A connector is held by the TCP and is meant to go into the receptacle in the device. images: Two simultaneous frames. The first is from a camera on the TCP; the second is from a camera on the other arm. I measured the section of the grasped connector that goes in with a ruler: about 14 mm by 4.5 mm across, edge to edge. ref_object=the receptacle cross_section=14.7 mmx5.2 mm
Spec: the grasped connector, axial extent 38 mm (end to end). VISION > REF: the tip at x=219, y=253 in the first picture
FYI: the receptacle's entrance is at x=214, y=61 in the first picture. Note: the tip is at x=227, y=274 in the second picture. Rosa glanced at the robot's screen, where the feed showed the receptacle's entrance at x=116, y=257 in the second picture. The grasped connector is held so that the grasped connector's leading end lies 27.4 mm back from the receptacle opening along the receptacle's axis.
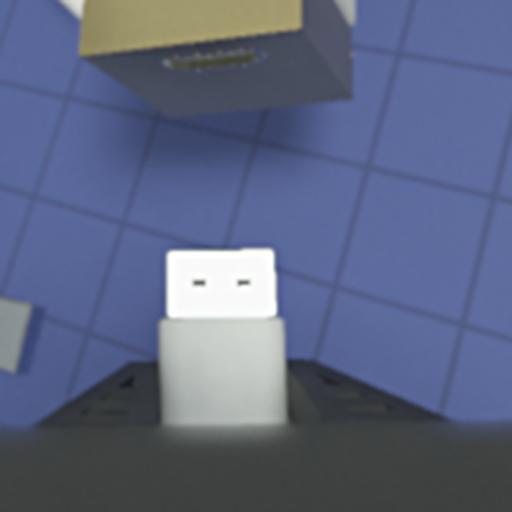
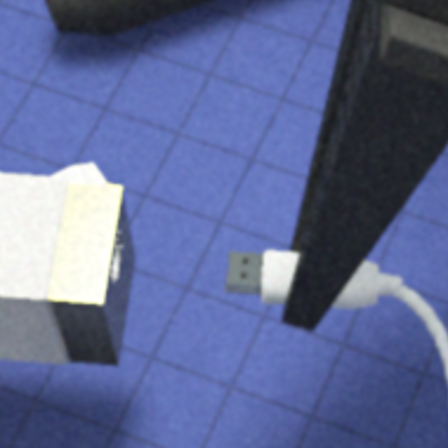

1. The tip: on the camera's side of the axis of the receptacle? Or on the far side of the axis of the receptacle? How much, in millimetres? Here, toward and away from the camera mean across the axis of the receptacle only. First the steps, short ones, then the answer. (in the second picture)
The second picture: tip at x=227, y=274, receptacle at x=116, y=257
The first picture: tip at x=219, y=253, receptacle at x=214, y=61
Let g be the gap along the axis, d the offset away from the second picture's camera, and s the offset downward in the second picture
s ≈ 2.0 mm
In the second picture it looks 27.6 mm out along the axis: 0.98 g + 0.18 d = 27.6
In the first picture it looks 1.3 mm across the axis (right is positive): 0.79 d - 0.62 s = 1.3
Solving: g = 27.6 mm, d = 3.2 mm
Final answer: 3.2 mm to the far side

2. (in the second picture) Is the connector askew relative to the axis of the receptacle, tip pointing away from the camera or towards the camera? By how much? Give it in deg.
2° towards

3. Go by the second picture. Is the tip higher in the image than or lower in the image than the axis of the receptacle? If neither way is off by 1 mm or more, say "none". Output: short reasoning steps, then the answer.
Tip at x=227, y=274, receptacle at x=116, y=257
Gap along the axis ≈ 27.4 mm
Pushed straight in, it lands at x=118, y=265
Its miss has a component of 8.0 px down in the image
Scale that way ≈ 4.04 px/mm
Offset = 8.0 / 4.04 = 2.0 mm
Final answer: Lower

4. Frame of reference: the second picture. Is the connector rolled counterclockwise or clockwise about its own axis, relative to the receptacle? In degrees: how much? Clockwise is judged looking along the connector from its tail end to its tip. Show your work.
Across its tip, its midline runs from x=227, y=281 to x=227, y=267
Matched to the receptacle, that would run from x=227, y=279 to x=227, y=269
So it's rolled about 24° clockwise
Final answer: 24° clockwise
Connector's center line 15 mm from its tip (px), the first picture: x=222, y=364
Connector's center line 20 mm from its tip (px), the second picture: x=306, y=279
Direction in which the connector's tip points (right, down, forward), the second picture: [-1.00, -0.06, -0.04]
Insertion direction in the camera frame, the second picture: [-1.00, -0.08, 0.00]
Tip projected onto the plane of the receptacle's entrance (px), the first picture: x=222, y=69
